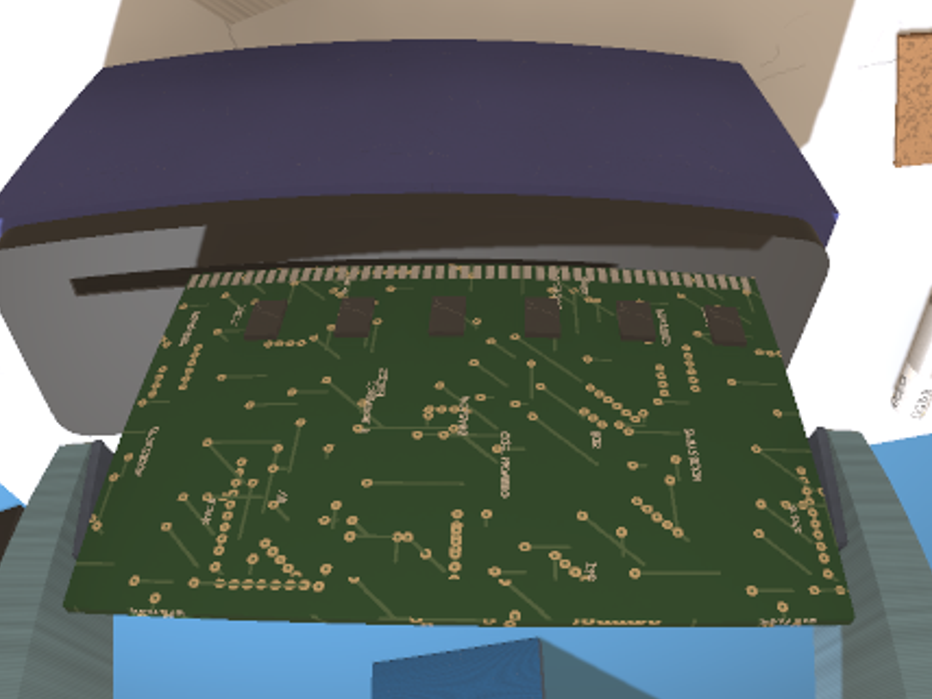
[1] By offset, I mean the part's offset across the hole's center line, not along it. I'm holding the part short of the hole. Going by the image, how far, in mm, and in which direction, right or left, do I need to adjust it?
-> 22.8 mm, left

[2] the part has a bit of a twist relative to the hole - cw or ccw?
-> ccw

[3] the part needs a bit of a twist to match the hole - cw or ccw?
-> cw

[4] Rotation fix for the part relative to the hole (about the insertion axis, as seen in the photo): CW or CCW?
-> CW

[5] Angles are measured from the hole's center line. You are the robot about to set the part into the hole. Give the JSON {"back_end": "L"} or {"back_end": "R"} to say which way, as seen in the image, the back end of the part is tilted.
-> {"back_end": "L"}

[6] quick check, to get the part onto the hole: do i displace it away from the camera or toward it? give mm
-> away from the camera, 5.8 mm

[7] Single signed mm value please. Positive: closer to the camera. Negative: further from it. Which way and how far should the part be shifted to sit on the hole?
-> -5.8

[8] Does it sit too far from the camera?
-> No.
